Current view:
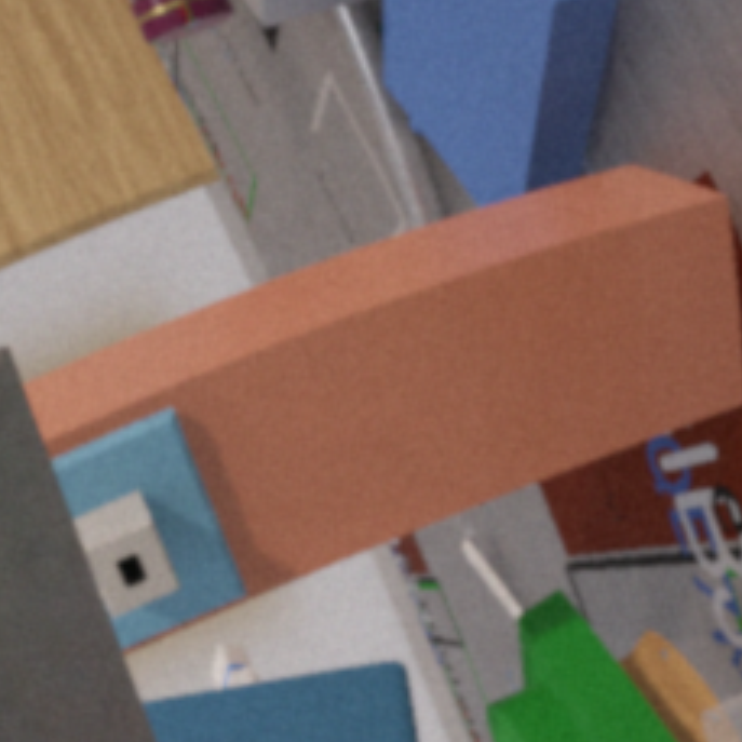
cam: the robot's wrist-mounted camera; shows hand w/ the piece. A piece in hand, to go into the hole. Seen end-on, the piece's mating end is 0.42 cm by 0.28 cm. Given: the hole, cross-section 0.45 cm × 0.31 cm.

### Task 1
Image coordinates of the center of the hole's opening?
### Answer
x=131, y=570
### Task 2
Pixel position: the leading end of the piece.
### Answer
x=227, y=661
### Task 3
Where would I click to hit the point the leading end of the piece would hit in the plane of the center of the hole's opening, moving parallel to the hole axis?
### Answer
x=175, y=549
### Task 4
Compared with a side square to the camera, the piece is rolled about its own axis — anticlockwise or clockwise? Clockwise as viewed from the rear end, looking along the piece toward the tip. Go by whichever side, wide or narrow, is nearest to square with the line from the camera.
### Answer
Clockwise
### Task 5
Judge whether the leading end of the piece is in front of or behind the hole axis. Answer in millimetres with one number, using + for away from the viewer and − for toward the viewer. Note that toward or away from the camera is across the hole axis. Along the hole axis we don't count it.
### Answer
-0.4
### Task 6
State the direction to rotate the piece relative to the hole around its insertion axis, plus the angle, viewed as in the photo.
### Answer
counterclockwise, 31°
